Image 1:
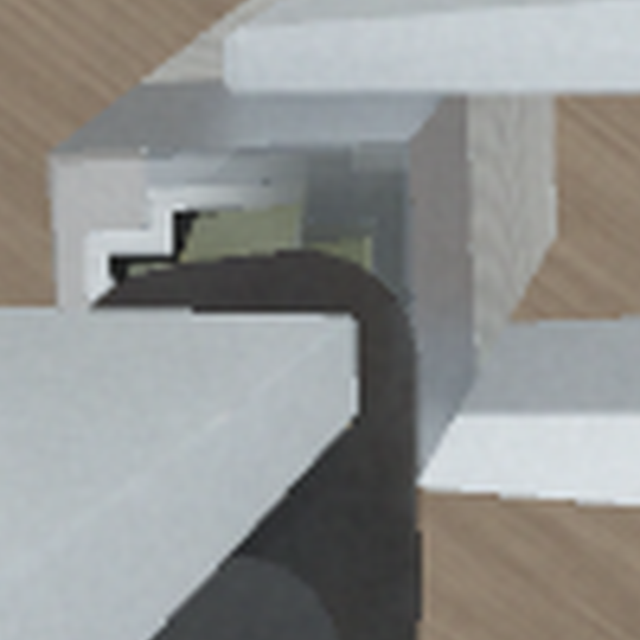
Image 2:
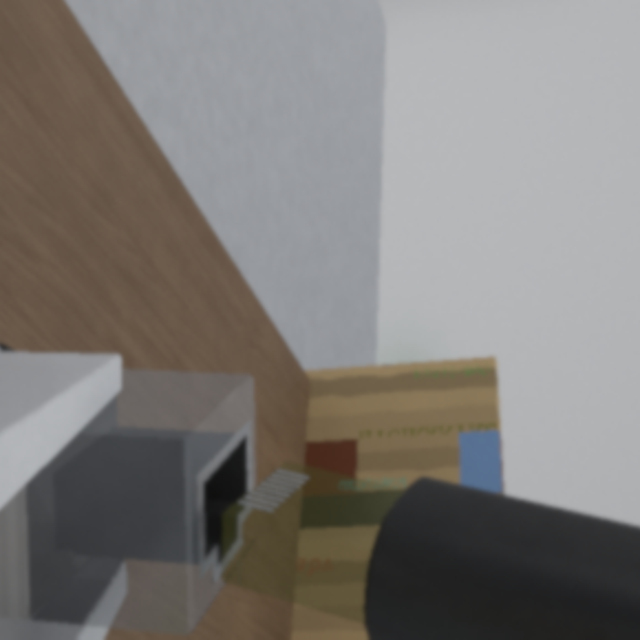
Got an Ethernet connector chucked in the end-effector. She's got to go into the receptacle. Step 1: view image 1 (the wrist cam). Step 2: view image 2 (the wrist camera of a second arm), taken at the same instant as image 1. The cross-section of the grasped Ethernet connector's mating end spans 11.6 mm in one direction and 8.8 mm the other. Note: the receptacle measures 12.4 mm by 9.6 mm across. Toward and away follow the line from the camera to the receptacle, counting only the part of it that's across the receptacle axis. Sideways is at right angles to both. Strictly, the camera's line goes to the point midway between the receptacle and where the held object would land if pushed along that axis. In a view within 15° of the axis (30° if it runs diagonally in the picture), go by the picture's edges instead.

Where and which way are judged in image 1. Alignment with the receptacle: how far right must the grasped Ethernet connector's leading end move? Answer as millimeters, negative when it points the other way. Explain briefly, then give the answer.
Tip at (256,316), receptacle at (233,319)
Gap along the axis ≈ 3.4 mm
Pushed straight in, it lands at (273,295)
Its miss has a component of 40.6 px right
Scale that way ≈ 19.45 px/mm
Offset = 40.6 / 19.45 = 2.1 mm
Final answer: -2.1

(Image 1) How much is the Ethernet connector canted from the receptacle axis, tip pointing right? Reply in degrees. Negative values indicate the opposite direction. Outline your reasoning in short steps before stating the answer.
Tip at (256,316)
30 mm back along its center line: (216,481)
If it were straight, that would be at (61,550)
The difference has a component of 150.7 px right
At about 25.02 px/mm, that's 150.7 / 25.02 = 6.0 mm
Its rear end leans asin(6.0 / 30) = 12° that way, so its tip points left
Final answer: -12

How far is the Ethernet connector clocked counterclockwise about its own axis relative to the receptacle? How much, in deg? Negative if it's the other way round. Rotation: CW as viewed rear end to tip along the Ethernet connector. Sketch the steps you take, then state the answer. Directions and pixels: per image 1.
Across its tip, its midline runs from (136,331) to (374,301)
Matched to the receptacle, that would run from (135,326) to (374,305)
So it's rolled about 2° counterclockwise
Final answer: 2

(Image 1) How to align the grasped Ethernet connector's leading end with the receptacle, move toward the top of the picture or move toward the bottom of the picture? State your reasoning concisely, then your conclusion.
Tip at (256,316), receptacle at (233,319)
Gap along the axis ≈ 3.4 mm
Pushed straight in, it lands at (273,295)
Its miss has a component of 23.3 px toward the top of the picture
Scale that way ≈ 18.91 px/mm
Offset = 23.3 / 18.91 = 1.2 mm
Final answer: Down

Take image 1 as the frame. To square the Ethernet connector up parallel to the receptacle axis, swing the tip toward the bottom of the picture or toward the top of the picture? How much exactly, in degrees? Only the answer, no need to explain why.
Up, 5 degrees

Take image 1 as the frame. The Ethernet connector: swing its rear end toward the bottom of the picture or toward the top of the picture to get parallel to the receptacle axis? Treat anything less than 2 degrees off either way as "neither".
Down
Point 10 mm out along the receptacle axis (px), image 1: (177,384)
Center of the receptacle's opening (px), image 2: (226,493)
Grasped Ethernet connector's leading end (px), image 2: (253,517)
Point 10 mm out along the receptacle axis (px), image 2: (324,500)
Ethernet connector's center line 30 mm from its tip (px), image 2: (560,600)
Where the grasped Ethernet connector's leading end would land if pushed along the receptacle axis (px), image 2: (219,515)
